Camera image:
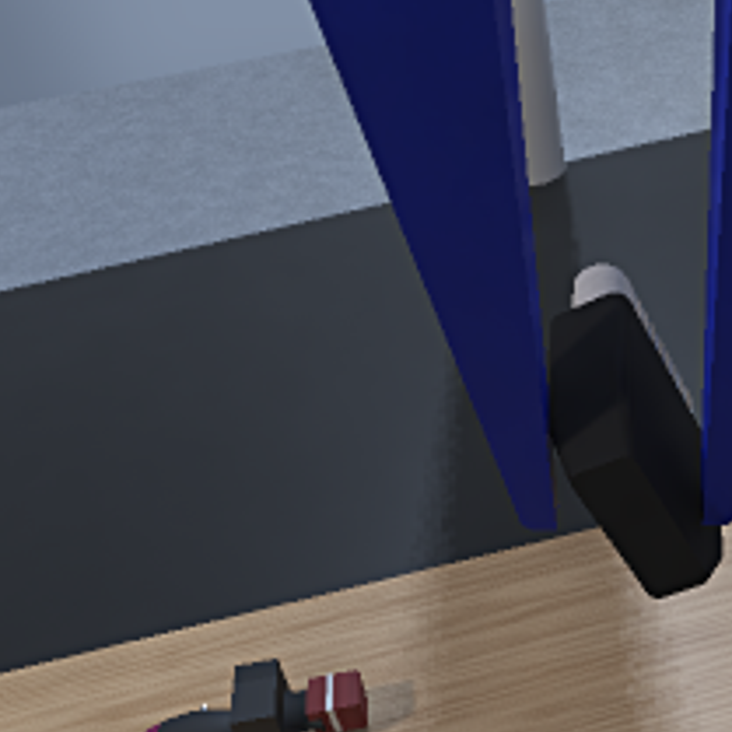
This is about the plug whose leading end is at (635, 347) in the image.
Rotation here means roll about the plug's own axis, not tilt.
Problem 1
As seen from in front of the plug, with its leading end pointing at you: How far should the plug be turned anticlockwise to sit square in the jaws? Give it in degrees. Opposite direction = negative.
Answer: 24.1

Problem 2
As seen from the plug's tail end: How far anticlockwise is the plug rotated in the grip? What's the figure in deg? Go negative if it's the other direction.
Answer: 24.1

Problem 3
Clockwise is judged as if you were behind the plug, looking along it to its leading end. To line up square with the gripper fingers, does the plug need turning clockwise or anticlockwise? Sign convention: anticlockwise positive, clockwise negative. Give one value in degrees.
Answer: -24.1
